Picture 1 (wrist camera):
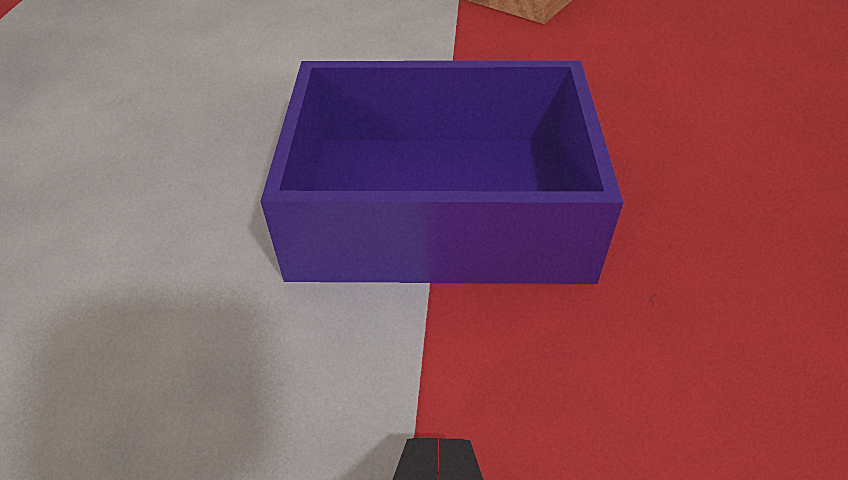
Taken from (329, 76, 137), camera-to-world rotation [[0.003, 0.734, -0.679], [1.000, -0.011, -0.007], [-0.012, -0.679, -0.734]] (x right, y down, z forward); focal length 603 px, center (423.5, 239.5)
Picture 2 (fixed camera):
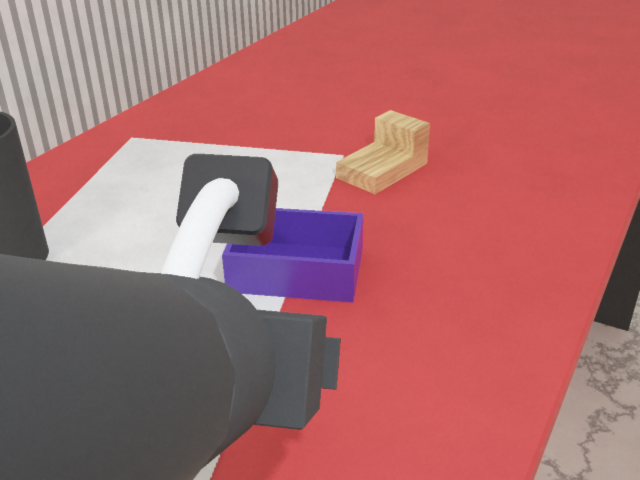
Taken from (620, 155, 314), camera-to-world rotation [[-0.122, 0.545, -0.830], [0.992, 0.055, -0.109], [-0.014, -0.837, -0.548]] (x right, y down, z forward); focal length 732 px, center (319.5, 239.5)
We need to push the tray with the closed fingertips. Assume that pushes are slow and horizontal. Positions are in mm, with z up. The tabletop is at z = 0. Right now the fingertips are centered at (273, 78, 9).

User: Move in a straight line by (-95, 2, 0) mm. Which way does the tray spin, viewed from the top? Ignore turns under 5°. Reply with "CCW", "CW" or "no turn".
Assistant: no turn

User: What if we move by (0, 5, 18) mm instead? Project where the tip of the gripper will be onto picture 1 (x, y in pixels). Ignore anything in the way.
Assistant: (465, 407)

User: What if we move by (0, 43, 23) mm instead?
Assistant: (664, 392)

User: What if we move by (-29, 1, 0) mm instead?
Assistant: (439, 334)
